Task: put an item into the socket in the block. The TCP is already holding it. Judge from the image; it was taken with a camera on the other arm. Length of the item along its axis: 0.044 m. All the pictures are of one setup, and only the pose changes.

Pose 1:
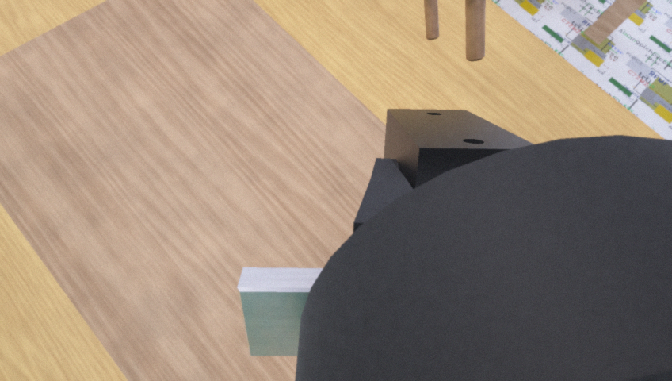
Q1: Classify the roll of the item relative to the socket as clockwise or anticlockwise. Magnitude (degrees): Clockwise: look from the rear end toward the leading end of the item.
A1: Anticlockwise, 1 deg
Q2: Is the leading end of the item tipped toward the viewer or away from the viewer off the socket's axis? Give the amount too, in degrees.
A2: Away, 11 deg
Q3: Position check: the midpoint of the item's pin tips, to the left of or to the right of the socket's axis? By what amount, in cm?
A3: Left, 0.29 cm
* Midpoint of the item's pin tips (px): (450, 47)
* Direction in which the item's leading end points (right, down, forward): [0.18, 0.85, 0.49]

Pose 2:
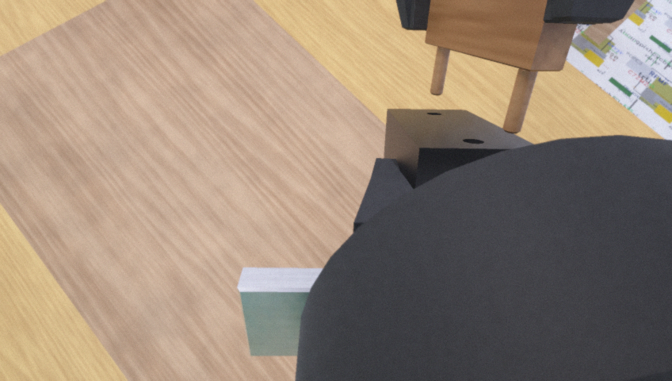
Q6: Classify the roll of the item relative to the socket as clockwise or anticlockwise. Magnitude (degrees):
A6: Anticlockwise, 15 deg
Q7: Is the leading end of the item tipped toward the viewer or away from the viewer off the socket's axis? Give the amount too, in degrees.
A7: Away, 5 deg
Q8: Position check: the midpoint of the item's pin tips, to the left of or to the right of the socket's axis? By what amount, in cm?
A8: Right, 0.43 cm
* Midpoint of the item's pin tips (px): (467, 110)
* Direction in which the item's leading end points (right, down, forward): [-0.04, 0.88, 0.47]

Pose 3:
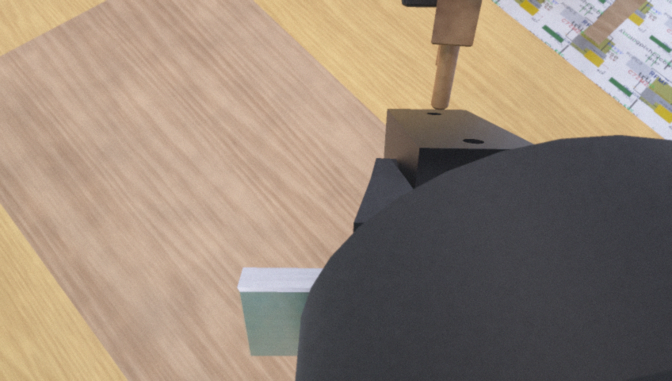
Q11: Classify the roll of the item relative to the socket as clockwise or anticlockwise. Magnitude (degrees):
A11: Clockwise, 15 deg
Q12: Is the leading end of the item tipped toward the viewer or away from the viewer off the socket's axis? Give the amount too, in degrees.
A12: Away, 11 deg
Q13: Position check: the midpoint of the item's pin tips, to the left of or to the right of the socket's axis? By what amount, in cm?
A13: Left, 0.44 cm
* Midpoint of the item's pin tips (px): (440, 84)
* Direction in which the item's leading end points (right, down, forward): [-0.02, 0.83, 0.56]

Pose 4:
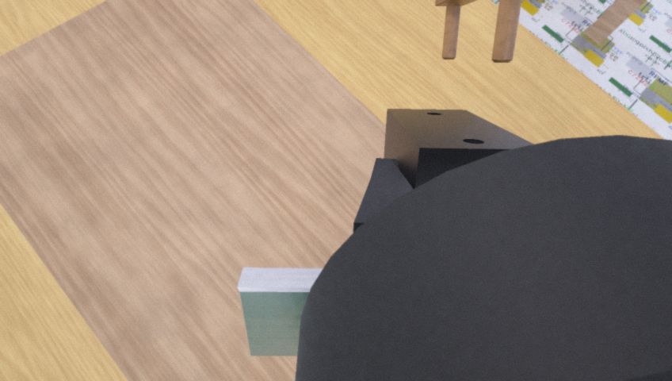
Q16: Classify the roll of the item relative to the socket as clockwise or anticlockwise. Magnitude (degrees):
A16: 0 deg
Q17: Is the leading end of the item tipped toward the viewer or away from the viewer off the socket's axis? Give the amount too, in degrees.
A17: Toward, 1 deg
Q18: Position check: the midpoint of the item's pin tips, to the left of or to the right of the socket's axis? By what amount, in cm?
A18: Right, 0.29 cm
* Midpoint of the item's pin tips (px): (470, 60)
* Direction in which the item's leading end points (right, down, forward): [0.01, 0.94, 0.35]

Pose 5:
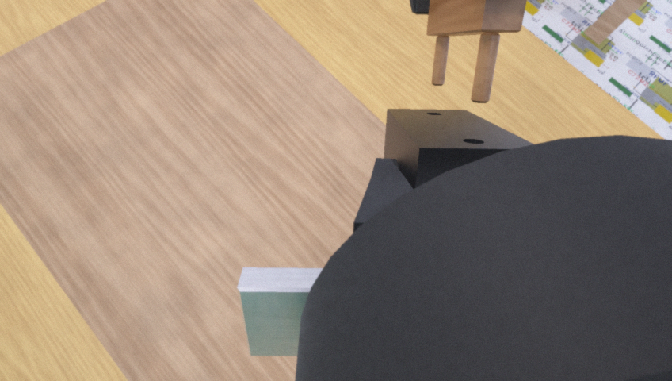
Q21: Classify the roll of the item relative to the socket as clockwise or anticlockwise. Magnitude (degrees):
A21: 0 deg
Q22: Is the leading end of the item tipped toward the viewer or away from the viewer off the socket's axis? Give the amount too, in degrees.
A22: 0 deg
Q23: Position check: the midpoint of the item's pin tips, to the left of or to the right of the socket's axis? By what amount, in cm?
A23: 0.00 cm
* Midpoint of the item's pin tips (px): (455, 92)
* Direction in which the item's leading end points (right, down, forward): [-0.02, 0.93, 0.37]
